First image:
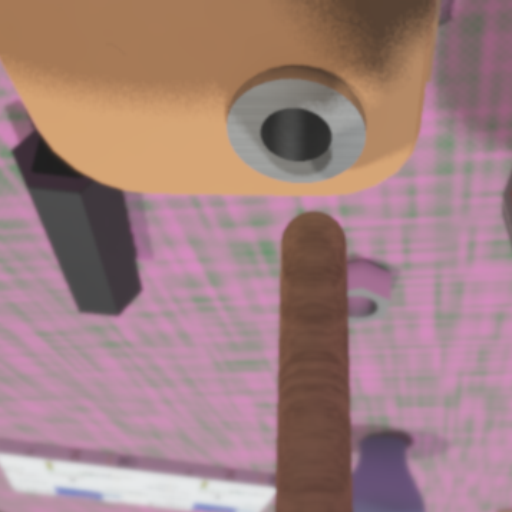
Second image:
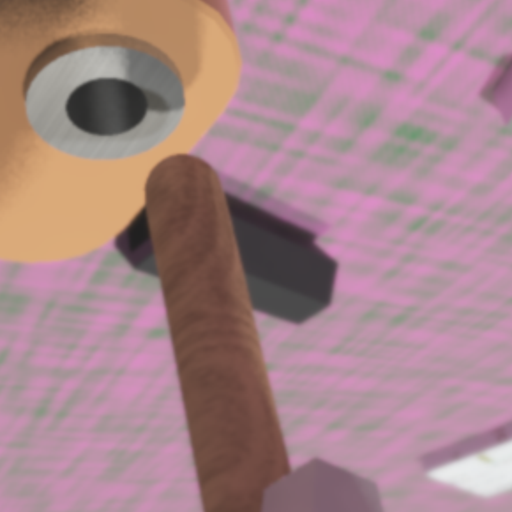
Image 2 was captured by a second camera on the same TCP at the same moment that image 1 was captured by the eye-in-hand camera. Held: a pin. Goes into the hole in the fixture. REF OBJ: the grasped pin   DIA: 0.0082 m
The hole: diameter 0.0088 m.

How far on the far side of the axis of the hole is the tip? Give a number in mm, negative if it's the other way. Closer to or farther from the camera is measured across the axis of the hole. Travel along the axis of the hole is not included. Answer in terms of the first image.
6
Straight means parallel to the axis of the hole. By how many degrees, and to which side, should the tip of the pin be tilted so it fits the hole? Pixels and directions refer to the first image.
3° to the right
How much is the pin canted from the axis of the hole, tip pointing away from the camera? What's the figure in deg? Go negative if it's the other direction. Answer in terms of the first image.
1
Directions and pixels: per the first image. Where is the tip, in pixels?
[313, 219]
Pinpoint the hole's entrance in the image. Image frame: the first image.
[296, 136]
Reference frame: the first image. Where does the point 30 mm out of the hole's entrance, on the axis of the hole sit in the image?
[277, 356]
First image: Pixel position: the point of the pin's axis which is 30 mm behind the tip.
[313, 443]
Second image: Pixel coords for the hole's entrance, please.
[107, 107]
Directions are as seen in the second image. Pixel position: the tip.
[177, 165]
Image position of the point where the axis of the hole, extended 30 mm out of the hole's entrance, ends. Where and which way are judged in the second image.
[141, 353]
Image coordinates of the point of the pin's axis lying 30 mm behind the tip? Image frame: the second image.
[231, 415]
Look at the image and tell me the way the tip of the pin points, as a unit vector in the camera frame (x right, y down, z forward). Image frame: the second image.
[-0.21, -0.86, 0.47]
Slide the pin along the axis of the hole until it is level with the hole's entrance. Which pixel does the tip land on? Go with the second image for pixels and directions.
[167, 112]
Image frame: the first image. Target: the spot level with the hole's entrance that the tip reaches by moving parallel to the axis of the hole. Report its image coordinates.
[317, 172]
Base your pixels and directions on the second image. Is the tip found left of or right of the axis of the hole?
Right
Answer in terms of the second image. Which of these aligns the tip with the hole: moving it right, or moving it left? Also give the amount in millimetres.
Left, 6 mm
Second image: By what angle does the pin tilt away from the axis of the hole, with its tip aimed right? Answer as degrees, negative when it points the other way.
-1
